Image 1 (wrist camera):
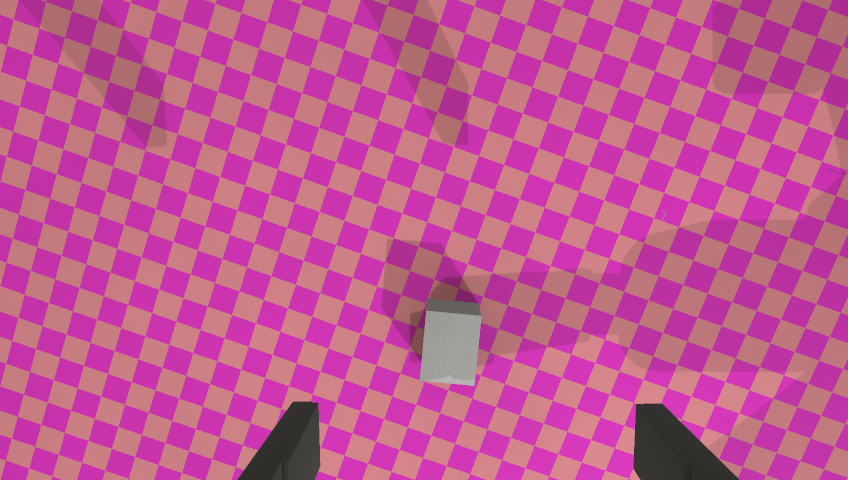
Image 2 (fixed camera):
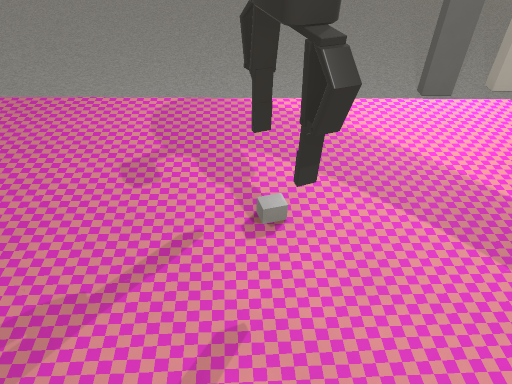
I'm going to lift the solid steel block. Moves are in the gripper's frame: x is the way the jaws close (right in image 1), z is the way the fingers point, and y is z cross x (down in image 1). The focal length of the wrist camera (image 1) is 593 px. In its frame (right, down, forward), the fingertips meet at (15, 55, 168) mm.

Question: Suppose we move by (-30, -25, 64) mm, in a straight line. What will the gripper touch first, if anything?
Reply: Nothing
